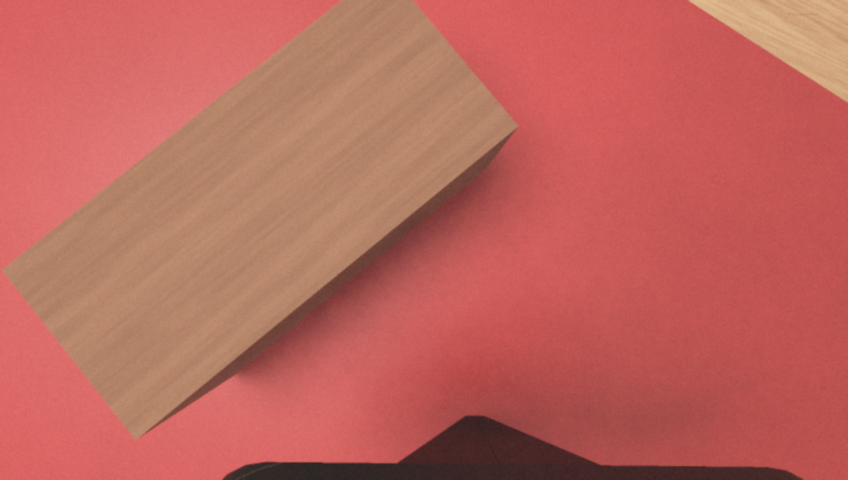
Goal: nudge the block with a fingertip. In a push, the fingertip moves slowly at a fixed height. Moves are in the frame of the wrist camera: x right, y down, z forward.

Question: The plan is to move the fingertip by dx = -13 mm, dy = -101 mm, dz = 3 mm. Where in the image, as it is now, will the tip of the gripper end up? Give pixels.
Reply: [438, 152]

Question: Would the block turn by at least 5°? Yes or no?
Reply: Yes

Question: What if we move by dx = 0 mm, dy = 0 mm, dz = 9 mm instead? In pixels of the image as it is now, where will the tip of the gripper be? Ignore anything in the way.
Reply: [471, 410]

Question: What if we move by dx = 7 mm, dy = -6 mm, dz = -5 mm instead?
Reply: [496, 412]
